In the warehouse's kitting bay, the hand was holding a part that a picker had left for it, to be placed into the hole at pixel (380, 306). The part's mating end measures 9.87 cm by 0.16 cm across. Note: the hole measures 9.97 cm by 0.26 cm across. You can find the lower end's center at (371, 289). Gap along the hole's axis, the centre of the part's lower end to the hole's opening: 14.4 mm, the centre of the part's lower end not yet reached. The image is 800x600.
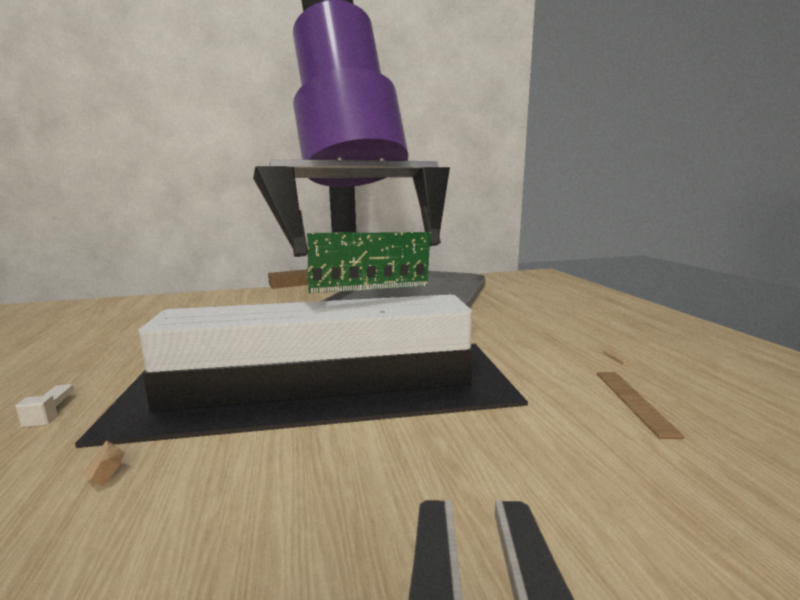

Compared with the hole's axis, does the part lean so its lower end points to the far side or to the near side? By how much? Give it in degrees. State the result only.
0°
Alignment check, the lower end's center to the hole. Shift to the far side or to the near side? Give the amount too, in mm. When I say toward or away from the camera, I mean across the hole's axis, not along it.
Can't tell exactly from this view: somewhere between 1 mm to the near side and 11 mm to the far side. A closer look or another angle would help.
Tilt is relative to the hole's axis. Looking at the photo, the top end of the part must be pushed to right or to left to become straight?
left
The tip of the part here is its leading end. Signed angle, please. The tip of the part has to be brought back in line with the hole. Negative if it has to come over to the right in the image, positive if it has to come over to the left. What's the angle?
-3°
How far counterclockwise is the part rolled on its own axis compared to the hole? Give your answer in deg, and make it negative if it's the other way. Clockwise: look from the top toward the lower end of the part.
+16
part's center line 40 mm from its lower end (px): (372, 237)
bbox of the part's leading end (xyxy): [311, 285, 424, 293]
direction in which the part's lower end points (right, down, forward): [-0.04, 0.96, 0.26]
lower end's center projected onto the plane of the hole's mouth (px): (371, 307)
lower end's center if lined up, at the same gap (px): (379, 288)
